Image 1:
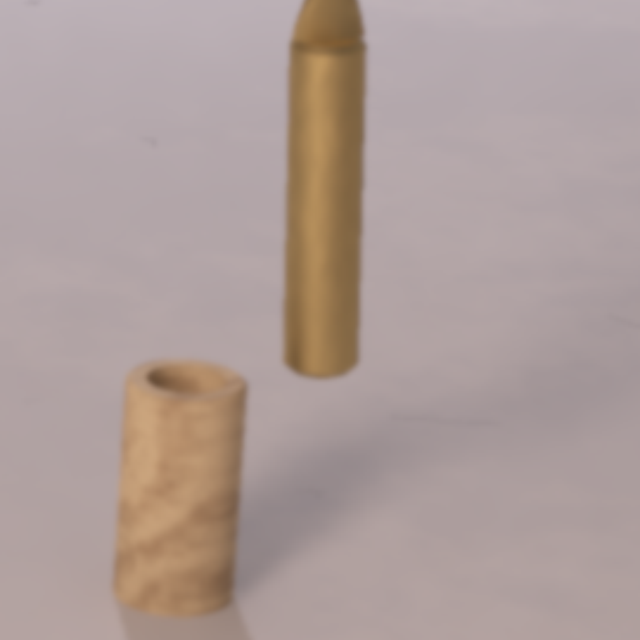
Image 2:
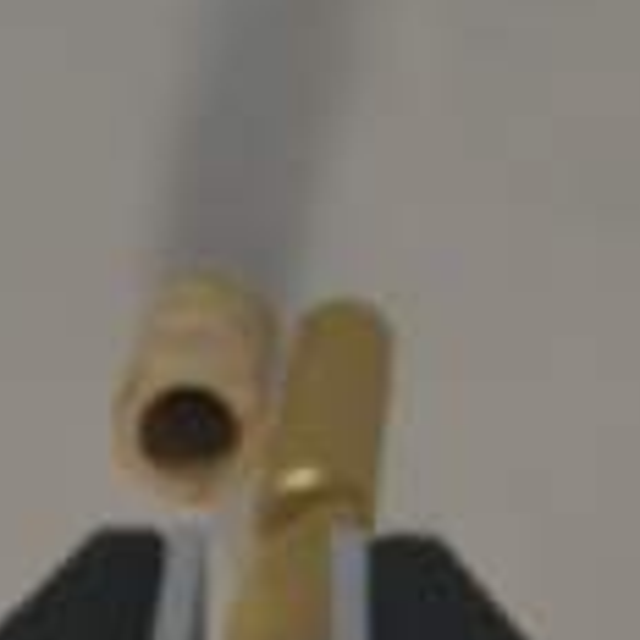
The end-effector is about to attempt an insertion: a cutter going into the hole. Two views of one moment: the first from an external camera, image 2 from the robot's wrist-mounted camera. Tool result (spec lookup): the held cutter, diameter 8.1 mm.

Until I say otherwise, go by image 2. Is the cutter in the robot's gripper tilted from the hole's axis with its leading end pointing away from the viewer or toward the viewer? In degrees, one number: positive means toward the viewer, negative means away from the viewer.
+1
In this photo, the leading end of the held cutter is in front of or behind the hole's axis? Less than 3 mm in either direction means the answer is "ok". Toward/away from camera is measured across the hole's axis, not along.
In front
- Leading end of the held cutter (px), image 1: x=320, y=367
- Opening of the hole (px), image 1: x=186, y=379
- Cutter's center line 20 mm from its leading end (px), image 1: x=324, y=191
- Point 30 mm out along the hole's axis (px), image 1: x=203, y=110
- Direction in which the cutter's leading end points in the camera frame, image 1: [0.00, 0.94, 0.33]
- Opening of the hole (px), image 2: x=188, y=434
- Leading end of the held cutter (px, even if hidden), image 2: x=345, y=342
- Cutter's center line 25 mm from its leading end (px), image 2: x=324, y=461
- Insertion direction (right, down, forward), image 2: [0.04, -0.42, 0.91]
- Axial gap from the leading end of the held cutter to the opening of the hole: 0 mm
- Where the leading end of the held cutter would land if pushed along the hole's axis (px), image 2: x=345, y=341
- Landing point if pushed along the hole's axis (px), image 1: x=320, y=370
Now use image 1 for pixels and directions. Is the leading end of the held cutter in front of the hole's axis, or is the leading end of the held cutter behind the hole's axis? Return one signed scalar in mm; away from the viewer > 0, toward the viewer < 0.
+5
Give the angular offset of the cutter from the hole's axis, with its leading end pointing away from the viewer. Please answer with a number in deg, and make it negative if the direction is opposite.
+1
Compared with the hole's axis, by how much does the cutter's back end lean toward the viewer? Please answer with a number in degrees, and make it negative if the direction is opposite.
+1
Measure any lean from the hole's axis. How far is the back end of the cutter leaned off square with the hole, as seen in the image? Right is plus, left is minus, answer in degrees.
-3°
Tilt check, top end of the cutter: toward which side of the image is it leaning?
Left
